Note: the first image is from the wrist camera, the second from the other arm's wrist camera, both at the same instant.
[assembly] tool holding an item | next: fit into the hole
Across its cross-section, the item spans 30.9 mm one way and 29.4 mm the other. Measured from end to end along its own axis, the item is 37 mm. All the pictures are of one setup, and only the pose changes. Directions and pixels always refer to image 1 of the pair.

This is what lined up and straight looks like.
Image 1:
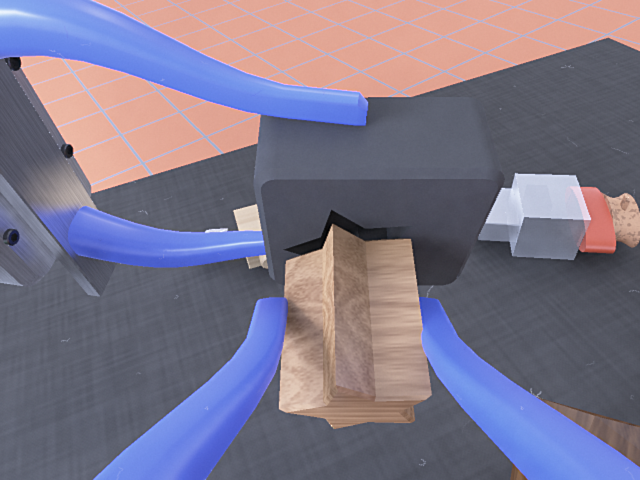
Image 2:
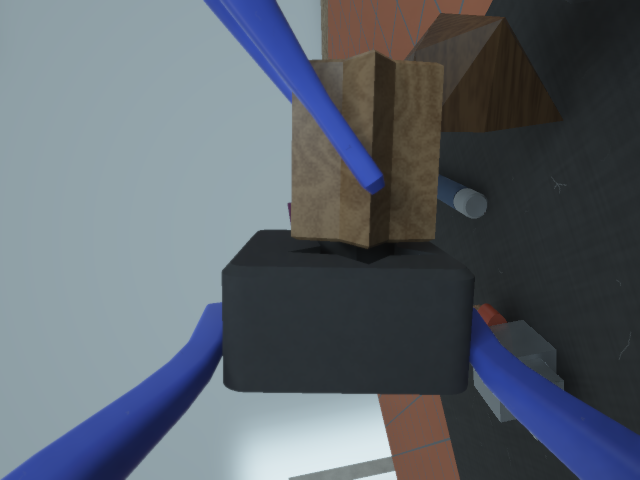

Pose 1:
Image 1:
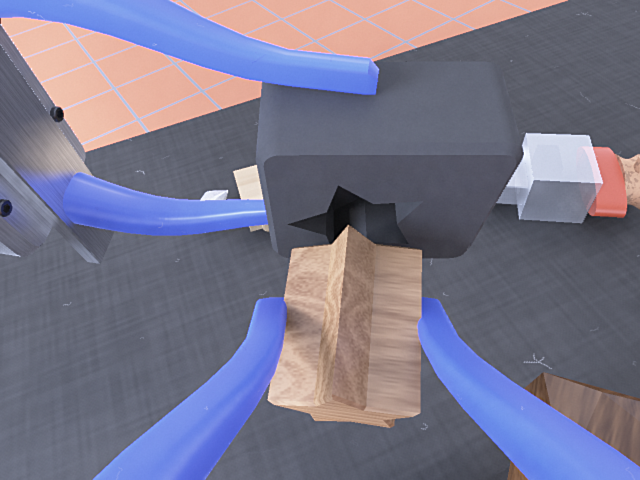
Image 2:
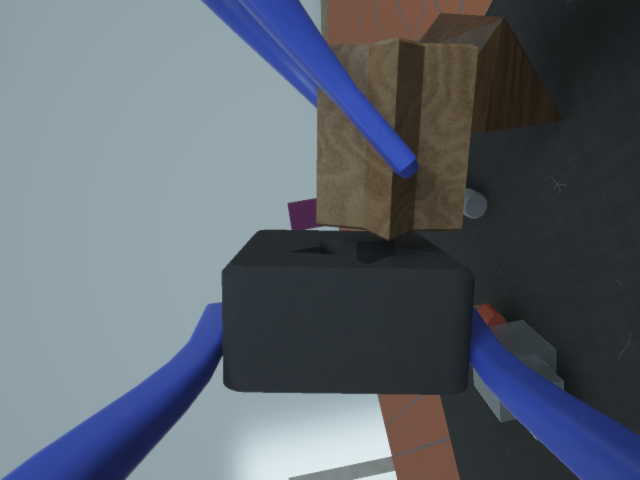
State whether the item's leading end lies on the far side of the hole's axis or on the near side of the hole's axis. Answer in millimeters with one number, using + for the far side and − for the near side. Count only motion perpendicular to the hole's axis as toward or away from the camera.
5.9

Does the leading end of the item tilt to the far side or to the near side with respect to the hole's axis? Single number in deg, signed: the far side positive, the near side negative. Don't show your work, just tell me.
1

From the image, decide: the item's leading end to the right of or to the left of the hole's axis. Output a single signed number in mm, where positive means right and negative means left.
-0.4

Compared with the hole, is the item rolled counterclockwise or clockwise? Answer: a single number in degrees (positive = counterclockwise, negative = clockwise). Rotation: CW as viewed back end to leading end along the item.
-7

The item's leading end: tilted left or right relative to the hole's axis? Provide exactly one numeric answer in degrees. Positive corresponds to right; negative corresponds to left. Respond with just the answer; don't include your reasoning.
7
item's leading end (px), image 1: (357, 256)
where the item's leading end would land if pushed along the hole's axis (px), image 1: (356, 236)
